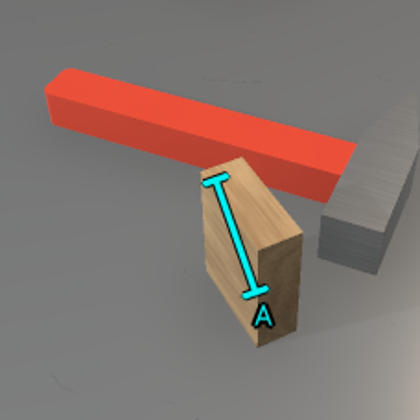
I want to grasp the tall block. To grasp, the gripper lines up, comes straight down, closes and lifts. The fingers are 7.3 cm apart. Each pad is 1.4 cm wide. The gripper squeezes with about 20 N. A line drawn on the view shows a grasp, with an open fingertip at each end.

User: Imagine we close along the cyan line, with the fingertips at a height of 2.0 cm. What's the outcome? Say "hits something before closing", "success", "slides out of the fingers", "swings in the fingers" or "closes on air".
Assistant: hits something before closing
